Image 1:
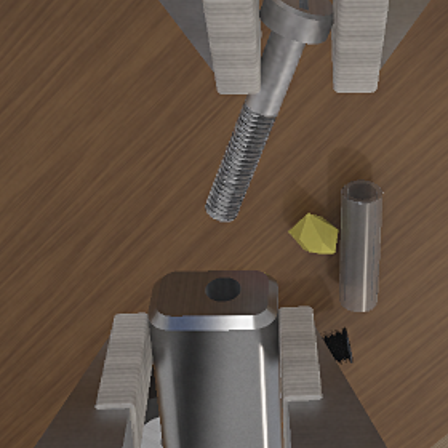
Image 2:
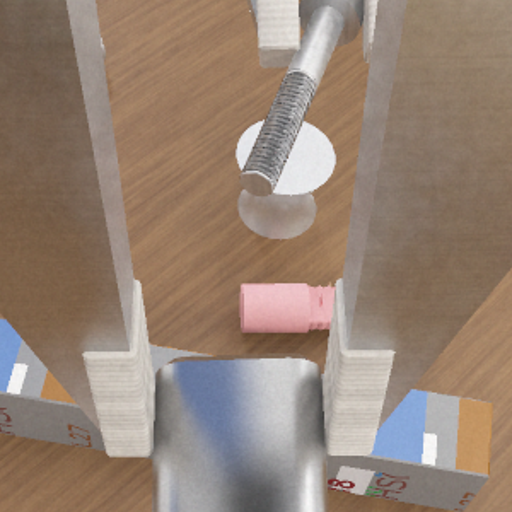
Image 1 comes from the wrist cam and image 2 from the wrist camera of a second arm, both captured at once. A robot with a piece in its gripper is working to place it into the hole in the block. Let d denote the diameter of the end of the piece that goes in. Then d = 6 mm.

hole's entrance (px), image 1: (223,289)
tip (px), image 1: (220,211)
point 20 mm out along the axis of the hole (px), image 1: (218,207)
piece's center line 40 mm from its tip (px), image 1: (298,12)
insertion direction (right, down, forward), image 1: [0.02, 0.88, 0.47]
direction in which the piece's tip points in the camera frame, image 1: [-0.33, 0.84, 0.43]
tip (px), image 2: (256,184)
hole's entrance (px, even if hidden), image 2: (251,377)
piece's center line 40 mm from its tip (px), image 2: (332,11)
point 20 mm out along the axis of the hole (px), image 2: (249,270)
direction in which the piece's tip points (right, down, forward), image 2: [-0.34, 0.86, -0.39]
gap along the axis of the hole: 28.1 mm
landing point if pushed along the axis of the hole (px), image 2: (259,339)
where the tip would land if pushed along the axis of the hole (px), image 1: (228,332)
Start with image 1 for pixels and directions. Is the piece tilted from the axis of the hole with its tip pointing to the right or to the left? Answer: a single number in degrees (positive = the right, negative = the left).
-20.3
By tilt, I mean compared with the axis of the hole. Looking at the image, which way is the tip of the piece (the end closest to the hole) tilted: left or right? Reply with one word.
left
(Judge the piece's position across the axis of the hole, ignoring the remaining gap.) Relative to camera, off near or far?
Near
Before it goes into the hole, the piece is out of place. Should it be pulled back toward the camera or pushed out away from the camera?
Pushed out
